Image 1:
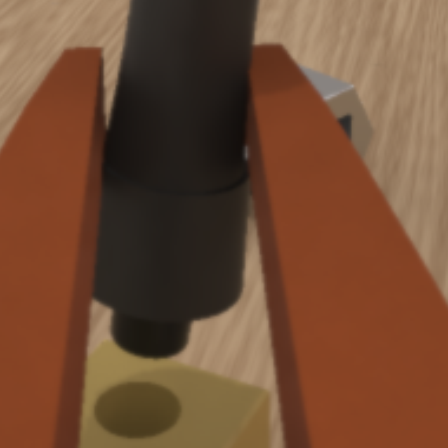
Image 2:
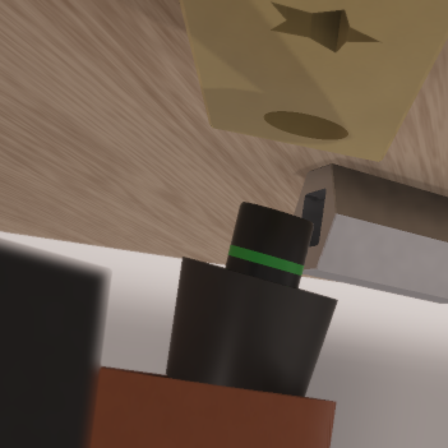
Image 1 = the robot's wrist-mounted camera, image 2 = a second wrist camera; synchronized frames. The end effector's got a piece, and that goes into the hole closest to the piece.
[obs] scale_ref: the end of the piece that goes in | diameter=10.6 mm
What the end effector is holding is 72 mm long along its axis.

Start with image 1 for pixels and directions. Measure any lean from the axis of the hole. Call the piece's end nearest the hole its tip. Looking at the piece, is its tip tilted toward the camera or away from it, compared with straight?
toward
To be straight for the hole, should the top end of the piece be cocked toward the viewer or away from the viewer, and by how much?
Toward the viewer, 2.2°
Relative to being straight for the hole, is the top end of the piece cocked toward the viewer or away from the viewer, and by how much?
Away from the viewer, 2.2°
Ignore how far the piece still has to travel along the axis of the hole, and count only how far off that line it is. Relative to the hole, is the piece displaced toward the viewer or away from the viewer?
Toward the viewer
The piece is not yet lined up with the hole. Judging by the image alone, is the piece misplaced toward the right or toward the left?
Toward the right
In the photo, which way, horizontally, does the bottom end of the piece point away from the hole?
Left
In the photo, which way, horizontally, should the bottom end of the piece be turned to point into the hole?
Right
